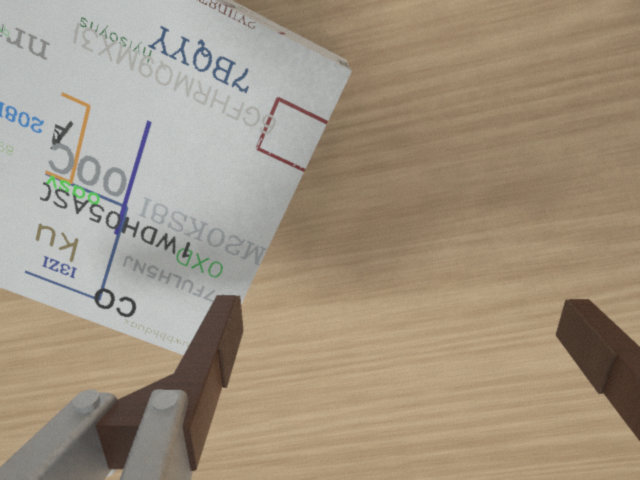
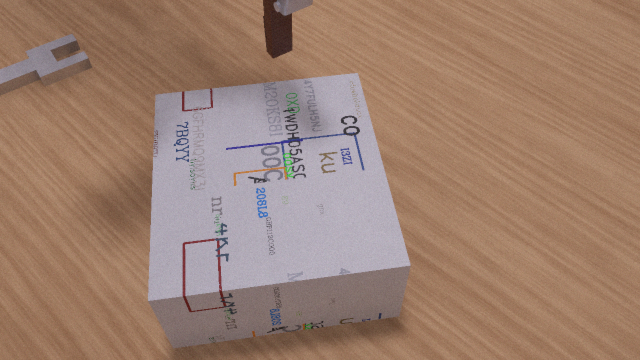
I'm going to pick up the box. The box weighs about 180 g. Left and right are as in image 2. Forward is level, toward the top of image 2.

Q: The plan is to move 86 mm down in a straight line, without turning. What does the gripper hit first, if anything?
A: The box
